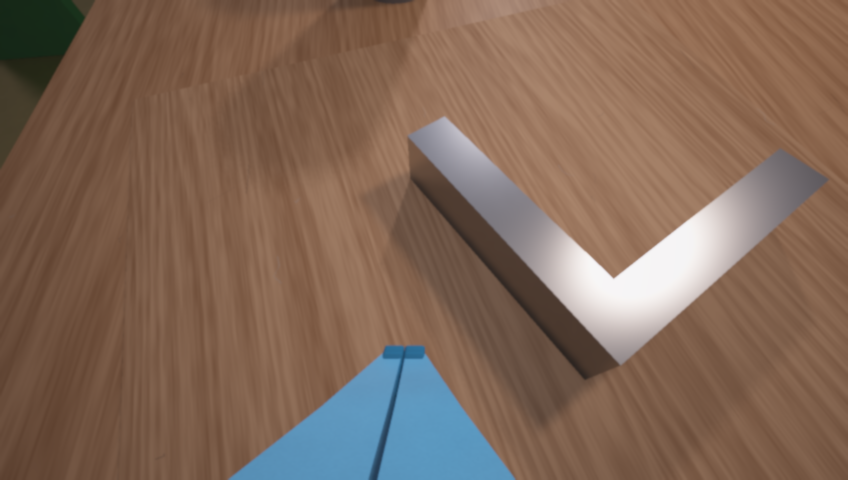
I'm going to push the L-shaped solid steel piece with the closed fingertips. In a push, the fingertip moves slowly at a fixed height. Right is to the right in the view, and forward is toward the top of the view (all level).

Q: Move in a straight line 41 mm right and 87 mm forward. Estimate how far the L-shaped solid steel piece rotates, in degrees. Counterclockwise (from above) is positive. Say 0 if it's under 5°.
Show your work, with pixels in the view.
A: The push goes from (404, 359) to (487, 187).
In the view, it goes mostly up.
The center of mass is at (598, 240).
The push's line passes left of the center of mass.
Pushing up, left of the center of mass, turns it clockwise.
Answer: -20

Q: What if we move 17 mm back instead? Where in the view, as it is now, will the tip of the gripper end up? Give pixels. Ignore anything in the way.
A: (403, 406)
